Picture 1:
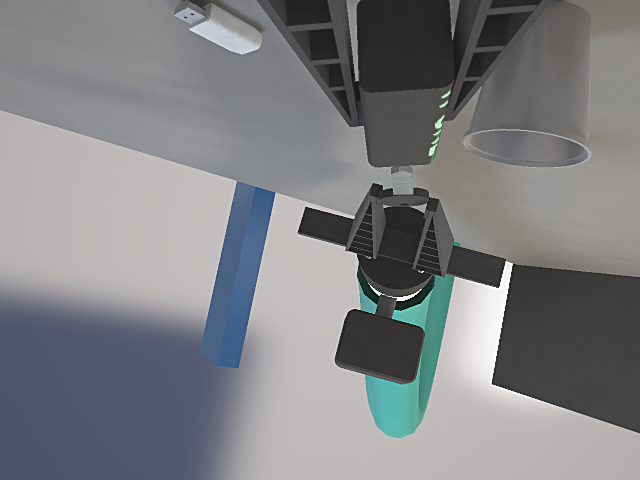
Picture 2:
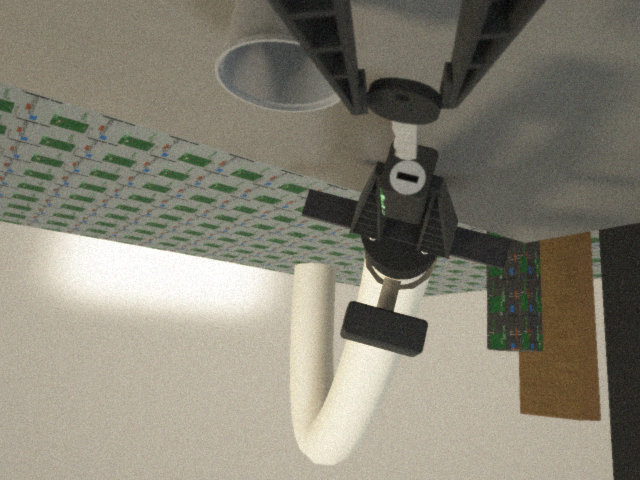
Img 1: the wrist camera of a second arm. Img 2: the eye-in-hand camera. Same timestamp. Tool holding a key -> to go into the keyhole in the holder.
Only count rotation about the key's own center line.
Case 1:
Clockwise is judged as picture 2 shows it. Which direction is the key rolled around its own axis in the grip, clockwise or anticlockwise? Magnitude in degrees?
Clockwise, 15 deg

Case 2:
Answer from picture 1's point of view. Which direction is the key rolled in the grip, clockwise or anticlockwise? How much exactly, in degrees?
Anticlockwise, 15 deg

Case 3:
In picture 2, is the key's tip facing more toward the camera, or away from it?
Away
